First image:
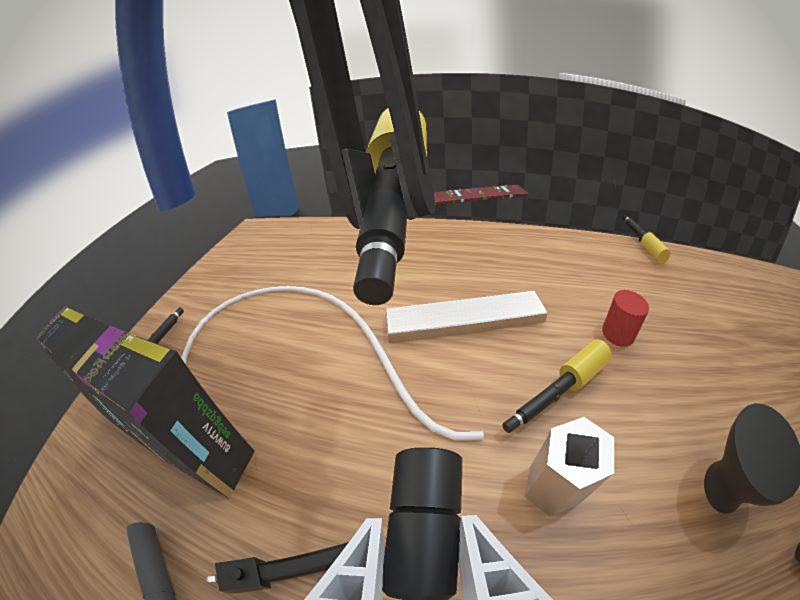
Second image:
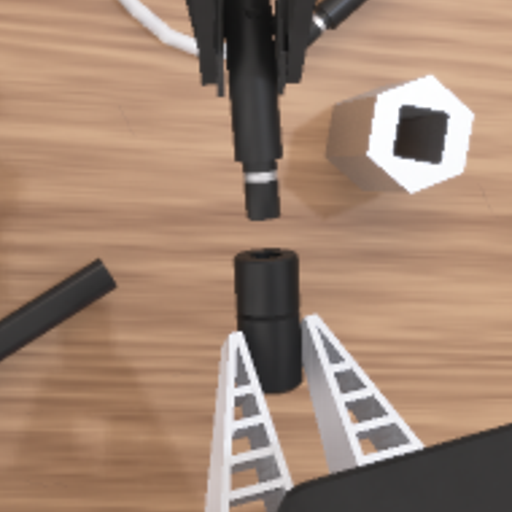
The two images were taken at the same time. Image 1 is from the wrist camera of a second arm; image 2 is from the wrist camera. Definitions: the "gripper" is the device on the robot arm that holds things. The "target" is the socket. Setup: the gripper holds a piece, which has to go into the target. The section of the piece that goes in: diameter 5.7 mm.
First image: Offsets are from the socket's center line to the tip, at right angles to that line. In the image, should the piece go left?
No

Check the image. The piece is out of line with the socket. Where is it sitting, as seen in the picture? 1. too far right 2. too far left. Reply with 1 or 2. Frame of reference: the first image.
2

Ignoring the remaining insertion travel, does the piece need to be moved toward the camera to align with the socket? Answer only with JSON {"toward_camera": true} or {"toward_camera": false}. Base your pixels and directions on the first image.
{"toward_camera": false}

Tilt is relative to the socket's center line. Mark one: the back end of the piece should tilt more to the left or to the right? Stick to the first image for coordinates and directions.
right

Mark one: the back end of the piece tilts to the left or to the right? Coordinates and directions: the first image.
left
